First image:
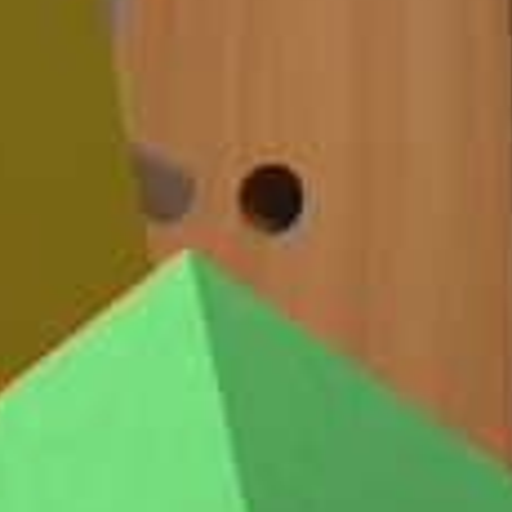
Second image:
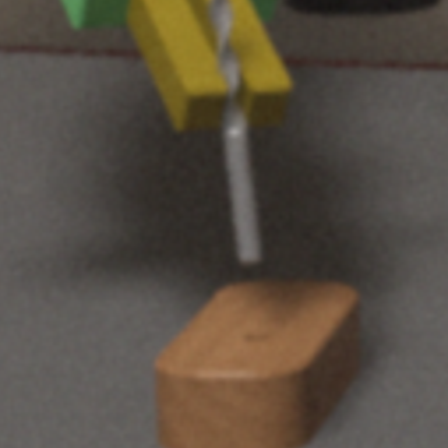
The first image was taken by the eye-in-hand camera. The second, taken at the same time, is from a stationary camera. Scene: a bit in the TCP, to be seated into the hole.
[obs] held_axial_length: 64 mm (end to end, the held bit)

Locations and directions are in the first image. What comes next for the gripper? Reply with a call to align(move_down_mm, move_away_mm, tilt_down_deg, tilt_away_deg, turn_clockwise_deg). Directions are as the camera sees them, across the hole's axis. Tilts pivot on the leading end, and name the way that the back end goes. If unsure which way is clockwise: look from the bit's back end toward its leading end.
align(-1.6, 1.8, 4, 3, 0)
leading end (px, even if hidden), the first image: [166, 191]
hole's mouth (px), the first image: [270, 199]
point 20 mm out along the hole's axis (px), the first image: [121, 150]
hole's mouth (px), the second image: [256, 337]
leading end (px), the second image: [250, 260]
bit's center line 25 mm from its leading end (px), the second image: [236, 146]
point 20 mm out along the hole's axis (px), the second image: [253, 245]
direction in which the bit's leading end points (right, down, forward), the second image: [0.09, 0.97, 0.24]
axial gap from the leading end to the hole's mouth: 1.63 cm
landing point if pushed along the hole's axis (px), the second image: [253, 334]
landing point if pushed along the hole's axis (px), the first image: [285, 228]
